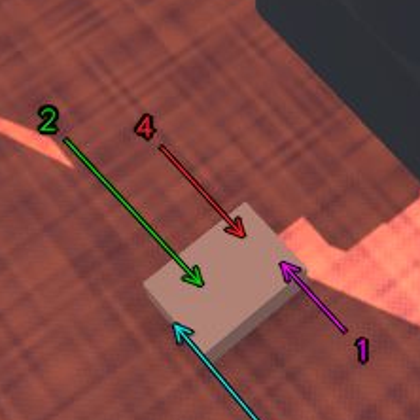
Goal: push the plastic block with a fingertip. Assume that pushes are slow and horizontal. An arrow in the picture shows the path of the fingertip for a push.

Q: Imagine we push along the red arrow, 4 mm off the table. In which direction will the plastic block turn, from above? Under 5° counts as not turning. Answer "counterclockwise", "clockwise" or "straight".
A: clockwise
